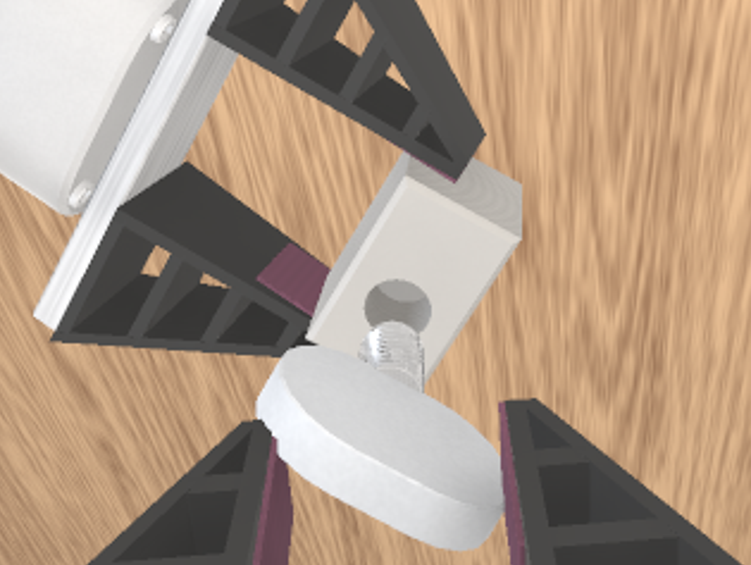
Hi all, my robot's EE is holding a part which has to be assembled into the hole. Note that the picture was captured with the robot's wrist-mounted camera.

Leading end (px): (392, 350)
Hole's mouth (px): (397, 309)
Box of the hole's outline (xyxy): [364, 279, 431, 339]
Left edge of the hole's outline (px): (364, 302)
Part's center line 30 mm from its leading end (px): (385, 452)
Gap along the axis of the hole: 11.4 mm
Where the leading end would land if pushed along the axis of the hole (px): (400, 309)
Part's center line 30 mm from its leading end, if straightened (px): (362, 493)
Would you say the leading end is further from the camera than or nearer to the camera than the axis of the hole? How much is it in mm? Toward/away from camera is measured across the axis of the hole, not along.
Nearer, 0.2 mm
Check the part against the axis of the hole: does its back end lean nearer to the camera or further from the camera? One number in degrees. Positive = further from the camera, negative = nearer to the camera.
-12
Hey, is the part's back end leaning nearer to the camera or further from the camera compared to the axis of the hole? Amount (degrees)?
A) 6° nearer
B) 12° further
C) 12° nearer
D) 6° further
C
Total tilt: 12°
